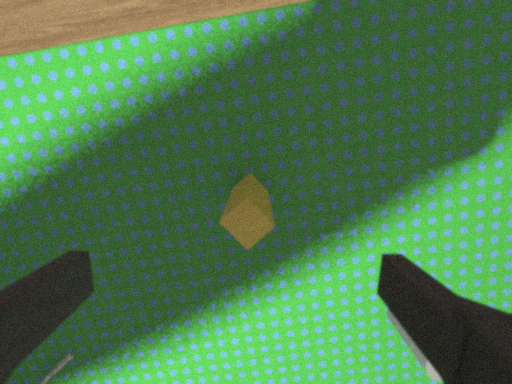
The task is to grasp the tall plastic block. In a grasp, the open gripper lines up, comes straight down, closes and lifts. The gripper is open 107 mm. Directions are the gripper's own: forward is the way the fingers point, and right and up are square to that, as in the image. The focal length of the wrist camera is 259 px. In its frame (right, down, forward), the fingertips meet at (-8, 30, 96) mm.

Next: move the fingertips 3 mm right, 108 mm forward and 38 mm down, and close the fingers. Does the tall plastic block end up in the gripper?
No.

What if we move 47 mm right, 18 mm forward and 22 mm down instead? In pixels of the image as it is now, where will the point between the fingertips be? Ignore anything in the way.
(341, 296)

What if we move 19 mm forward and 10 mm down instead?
(239, 270)

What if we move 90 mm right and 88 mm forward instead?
(373, 207)

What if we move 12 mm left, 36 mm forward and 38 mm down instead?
(219, 301)

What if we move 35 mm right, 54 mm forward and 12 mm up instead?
(304, 203)

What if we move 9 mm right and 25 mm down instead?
(259, 330)

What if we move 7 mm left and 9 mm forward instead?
(219, 260)
